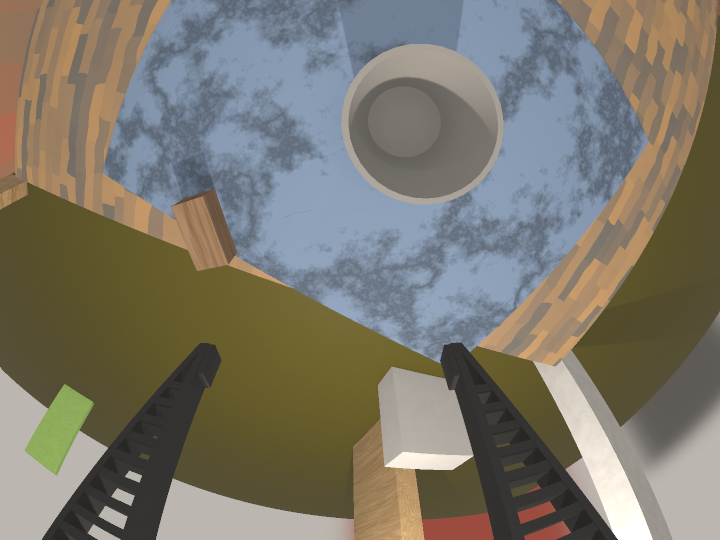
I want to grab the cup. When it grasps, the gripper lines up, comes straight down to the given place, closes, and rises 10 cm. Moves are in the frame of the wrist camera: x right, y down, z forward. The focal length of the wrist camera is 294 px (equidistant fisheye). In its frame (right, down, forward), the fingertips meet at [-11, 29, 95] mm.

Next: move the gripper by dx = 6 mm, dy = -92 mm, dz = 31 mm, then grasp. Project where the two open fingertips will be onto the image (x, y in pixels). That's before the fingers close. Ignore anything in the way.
[265, 140] and [430, 137]

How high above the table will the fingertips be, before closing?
83 mm

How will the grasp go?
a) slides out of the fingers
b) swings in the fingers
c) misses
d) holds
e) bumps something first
c

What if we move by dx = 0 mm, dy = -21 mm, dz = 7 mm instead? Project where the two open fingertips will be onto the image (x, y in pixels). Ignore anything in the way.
[224, 293] and [437, 291]

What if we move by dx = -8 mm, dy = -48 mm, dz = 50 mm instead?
[247, 234] and [400, 230]
